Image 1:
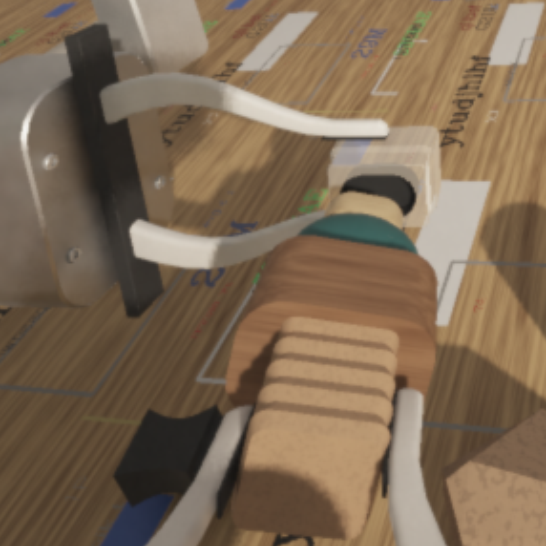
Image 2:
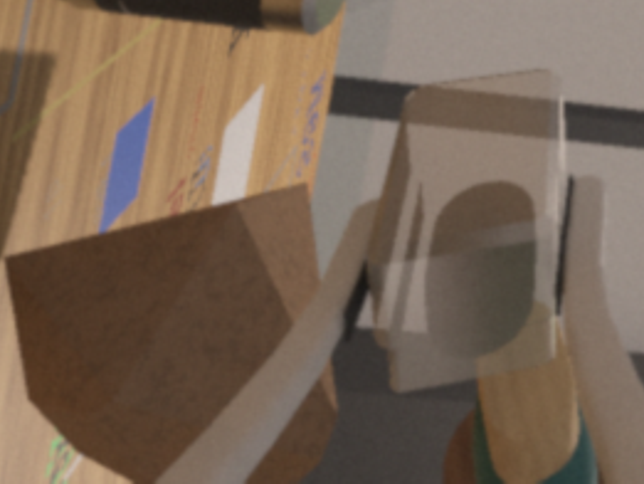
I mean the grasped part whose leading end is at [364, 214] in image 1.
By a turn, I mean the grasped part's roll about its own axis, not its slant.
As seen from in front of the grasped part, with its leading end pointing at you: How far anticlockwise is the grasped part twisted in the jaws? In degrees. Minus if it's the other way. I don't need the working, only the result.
16
